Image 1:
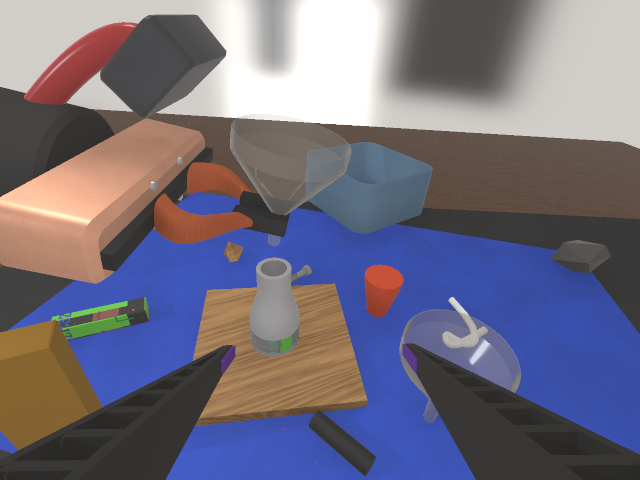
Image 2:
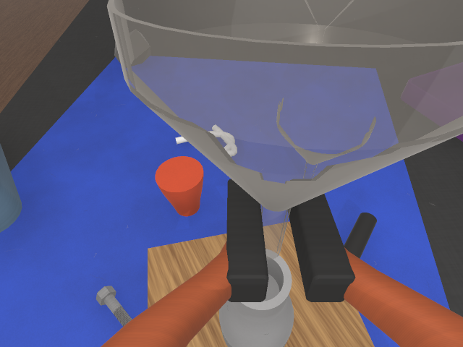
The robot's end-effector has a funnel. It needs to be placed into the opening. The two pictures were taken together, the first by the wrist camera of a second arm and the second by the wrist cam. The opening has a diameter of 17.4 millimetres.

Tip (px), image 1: [273, 242]
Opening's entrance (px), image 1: [273, 268]
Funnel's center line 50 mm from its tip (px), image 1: [287, 169]
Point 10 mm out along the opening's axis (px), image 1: [273, 255]
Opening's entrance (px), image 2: [260, 276]
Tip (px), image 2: [268, 249]
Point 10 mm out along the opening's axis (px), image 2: [261, 265]
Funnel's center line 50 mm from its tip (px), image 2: [289, 102]
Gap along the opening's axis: 21.6 mm
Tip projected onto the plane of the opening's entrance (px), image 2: [264, 276]
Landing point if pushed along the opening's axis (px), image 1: [273, 269]
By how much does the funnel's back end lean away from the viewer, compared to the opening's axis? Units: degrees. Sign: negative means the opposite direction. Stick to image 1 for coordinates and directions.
-4
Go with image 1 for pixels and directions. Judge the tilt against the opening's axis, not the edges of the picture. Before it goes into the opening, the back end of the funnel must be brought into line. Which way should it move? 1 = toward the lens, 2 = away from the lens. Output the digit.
2
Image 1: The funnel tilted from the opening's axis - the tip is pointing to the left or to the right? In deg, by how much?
Left, 9°
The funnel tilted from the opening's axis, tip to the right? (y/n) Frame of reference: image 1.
No
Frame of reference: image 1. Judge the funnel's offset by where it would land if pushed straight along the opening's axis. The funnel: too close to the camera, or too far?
Too close
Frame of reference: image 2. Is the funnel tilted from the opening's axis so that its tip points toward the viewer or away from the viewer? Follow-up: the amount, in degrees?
Toward, 10°
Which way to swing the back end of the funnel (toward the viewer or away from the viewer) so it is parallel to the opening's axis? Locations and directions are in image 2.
Toward
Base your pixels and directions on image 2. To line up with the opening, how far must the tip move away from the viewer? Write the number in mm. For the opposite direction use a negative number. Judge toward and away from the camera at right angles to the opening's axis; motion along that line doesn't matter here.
-0.6
